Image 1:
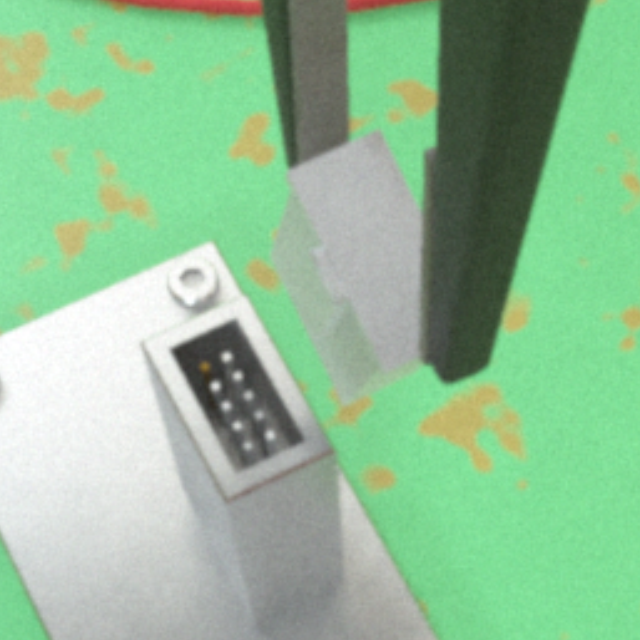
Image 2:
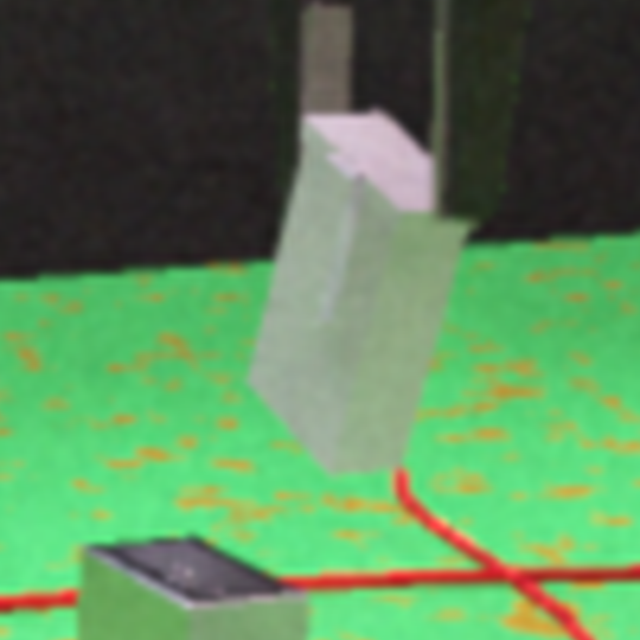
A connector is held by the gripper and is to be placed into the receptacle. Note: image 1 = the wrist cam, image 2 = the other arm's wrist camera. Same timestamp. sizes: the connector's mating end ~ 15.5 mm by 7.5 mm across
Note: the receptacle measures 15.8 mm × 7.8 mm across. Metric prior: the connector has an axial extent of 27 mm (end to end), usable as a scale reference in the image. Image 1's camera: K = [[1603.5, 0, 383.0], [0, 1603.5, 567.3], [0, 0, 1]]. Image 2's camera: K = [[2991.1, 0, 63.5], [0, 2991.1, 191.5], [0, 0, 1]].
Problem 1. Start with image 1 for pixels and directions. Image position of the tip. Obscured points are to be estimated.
(342, 315)
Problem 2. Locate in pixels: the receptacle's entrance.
(236, 394)
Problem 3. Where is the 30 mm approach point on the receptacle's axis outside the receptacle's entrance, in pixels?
(205, 233)
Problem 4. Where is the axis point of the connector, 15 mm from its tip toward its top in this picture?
(362, 282)
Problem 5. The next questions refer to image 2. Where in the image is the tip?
(322, 427)
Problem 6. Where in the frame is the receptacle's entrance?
(193, 567)
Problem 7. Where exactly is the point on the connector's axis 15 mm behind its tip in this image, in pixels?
(359, 283)
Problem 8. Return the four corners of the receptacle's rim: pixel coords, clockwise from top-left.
(114, 548), (187, 541), (276, 587), (199, 595)
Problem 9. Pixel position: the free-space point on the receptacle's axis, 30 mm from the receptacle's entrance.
(211, 239)
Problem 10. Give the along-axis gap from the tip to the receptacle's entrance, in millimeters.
13.1 mm
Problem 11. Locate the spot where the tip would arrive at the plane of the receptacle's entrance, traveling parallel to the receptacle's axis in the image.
(313, 568)
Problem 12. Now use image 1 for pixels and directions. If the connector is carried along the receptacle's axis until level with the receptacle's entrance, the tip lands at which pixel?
(345, 378)
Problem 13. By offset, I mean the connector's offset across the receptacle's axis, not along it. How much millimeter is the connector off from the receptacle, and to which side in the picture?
11.1 mm to the right
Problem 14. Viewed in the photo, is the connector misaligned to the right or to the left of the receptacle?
Right
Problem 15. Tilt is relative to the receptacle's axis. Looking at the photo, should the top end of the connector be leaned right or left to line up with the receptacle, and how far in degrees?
Left, 6°
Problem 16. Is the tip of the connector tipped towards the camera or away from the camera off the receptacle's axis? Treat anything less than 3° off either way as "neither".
away
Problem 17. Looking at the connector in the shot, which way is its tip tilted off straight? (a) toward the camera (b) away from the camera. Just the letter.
b
